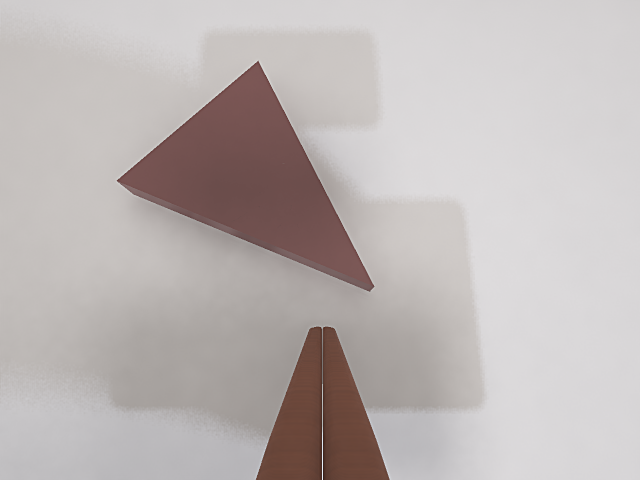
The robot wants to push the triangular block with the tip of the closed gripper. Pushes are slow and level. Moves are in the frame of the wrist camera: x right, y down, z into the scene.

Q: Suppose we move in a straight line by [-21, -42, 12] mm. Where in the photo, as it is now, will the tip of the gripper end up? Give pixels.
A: [268, 215]

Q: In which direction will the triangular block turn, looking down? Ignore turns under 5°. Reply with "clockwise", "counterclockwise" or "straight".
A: counterclockwise

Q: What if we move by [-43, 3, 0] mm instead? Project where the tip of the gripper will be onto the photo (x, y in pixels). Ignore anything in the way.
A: [199, 341]

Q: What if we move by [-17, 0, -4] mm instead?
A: [271, 334]
